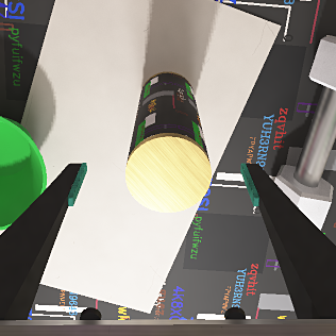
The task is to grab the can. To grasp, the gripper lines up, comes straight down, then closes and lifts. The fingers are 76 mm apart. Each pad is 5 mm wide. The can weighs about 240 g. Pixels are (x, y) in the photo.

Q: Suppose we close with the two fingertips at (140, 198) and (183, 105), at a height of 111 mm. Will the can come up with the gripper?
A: Yes
